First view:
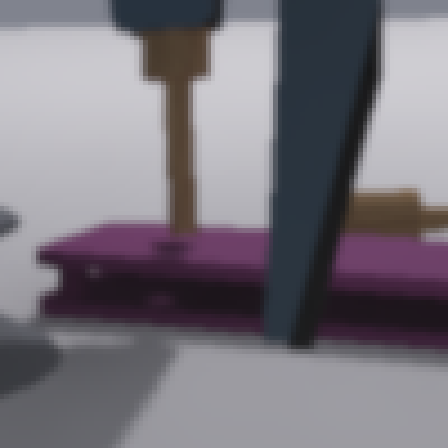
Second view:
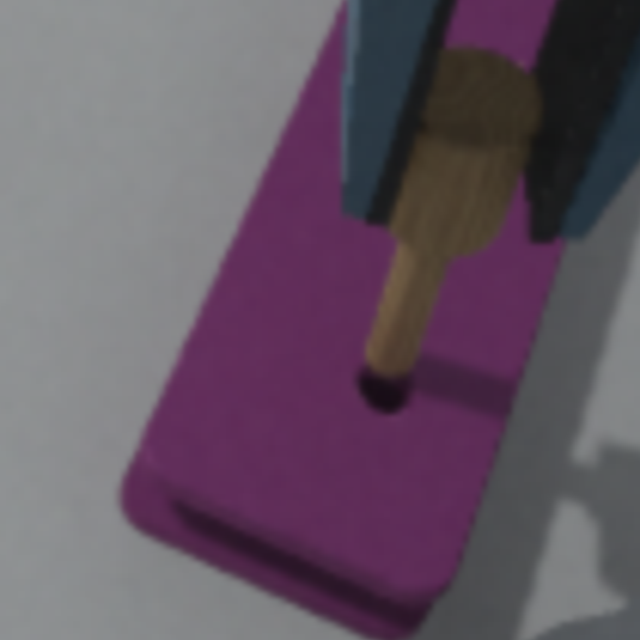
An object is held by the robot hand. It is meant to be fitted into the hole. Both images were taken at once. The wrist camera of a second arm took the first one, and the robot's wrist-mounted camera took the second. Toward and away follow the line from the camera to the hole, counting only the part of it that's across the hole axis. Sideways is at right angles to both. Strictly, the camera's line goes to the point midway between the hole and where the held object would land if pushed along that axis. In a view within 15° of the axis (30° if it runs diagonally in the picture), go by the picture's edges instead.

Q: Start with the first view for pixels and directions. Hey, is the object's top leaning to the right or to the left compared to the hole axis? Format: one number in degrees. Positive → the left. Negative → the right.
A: 2

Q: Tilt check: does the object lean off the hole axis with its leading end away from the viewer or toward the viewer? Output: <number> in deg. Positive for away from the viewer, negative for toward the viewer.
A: -8

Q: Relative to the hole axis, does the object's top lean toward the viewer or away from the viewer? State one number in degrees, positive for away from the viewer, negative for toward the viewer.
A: 8

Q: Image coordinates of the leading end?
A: [184, 235]

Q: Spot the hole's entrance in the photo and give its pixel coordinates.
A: [167, 244]

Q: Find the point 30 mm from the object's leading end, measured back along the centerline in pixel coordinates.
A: [175, 47]

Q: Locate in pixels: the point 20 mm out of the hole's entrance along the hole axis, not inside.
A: [165, 120]

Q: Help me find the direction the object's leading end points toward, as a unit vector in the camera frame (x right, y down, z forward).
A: [0.05, 1.00, 0.04]

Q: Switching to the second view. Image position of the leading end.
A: [390, 354]

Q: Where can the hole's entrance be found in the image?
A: [386, 387]

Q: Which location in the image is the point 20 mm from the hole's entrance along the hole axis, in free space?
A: [456, 267]

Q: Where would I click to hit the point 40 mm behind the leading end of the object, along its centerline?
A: [474, 100]

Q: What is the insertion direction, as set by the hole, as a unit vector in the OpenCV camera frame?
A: [-0.20, 0.61, 0.77]

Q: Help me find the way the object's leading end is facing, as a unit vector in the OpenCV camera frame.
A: [-0.06, 0.59, 0.81]

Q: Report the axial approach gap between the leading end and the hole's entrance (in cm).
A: 0.15 cm

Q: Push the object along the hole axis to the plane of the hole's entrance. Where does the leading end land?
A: [385, 362]

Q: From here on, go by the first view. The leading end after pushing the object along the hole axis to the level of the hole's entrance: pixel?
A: [184, 244]

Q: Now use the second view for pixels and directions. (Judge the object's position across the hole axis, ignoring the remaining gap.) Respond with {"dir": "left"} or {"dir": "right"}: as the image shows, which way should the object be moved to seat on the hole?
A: {"dir": "right"}

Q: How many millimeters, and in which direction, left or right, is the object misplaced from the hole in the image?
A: 1.2 mm, left
